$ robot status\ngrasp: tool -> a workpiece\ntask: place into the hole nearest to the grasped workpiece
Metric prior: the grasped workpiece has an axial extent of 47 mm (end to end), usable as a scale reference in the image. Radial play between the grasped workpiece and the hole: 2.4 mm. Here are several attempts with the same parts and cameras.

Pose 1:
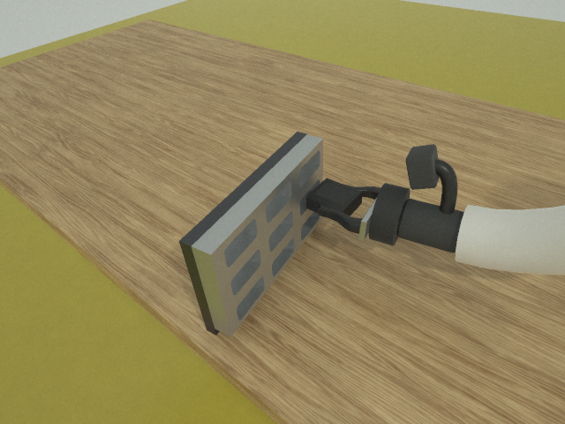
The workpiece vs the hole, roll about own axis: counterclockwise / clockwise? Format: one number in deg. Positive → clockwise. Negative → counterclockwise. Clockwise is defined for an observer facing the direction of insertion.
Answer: -1
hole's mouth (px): (310, 197)
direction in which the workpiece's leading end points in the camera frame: [-0.79, -0.37, 0.49]

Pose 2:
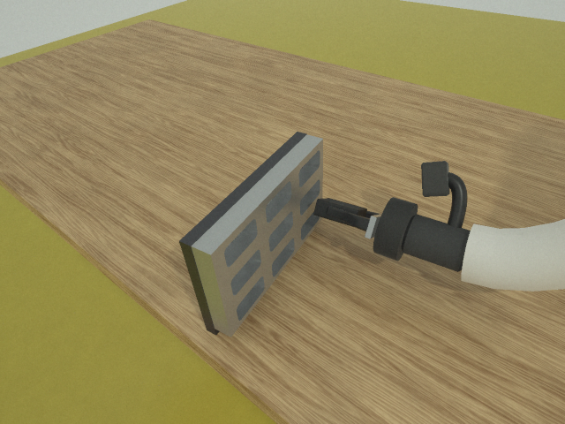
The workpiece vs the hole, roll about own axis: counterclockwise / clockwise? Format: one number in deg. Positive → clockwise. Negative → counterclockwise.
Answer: 35
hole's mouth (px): (310, 197)
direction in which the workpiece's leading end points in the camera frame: [-0.88, -0.27, 0.39]

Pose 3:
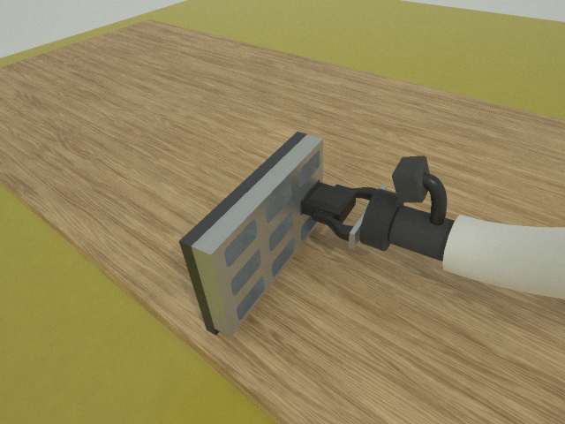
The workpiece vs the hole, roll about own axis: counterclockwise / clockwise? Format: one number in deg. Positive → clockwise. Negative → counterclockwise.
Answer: 0
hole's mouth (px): (310, 197)
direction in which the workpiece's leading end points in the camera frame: [-0.85, -0.30, 0.42]
